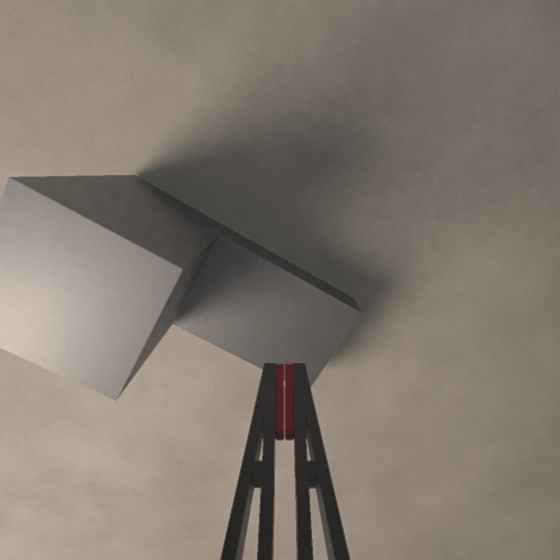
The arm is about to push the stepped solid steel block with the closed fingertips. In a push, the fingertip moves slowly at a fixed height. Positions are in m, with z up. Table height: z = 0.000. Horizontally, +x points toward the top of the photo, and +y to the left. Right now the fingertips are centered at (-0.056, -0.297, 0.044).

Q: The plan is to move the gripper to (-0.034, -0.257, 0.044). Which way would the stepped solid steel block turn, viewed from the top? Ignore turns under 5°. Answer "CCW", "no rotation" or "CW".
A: no rotation

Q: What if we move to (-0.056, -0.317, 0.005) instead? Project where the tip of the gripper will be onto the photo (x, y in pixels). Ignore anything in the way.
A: (333, 313)

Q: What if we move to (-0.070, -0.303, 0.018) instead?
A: (299, 361)

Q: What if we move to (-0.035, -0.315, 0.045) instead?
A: (349, 301)
